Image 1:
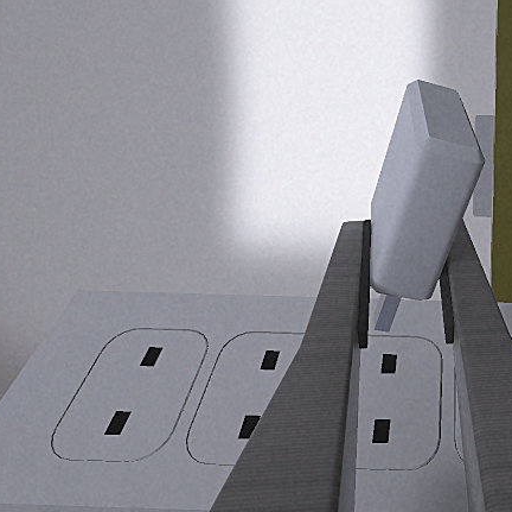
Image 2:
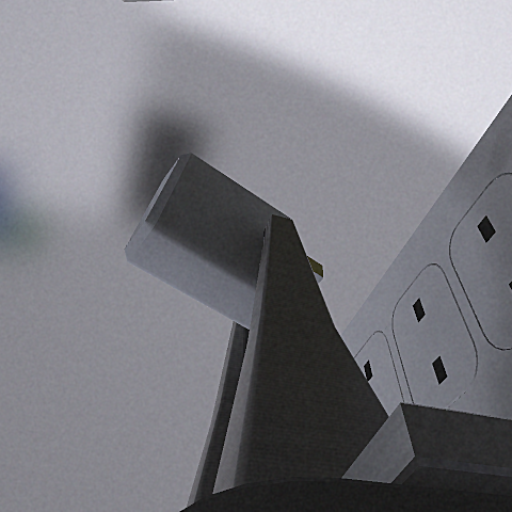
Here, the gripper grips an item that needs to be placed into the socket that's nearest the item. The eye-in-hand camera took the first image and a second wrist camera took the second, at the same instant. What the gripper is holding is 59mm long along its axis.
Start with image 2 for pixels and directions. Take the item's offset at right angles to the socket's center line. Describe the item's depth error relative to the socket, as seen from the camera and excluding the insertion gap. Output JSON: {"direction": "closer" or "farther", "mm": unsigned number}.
{"direction": "farther", "mm": 6.8}
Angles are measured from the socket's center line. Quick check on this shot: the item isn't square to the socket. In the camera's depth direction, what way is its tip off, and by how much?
Away from the camera, 6°
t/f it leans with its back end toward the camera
true
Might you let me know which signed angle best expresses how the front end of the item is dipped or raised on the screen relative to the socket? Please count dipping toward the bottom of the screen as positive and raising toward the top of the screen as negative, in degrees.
+20°
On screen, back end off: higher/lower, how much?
Higher, 20°
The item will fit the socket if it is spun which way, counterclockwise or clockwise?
clockwise
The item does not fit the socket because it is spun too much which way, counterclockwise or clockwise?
counterclockwise
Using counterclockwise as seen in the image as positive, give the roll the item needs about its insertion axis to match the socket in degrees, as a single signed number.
-6
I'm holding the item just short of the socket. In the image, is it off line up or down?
up
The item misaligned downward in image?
No
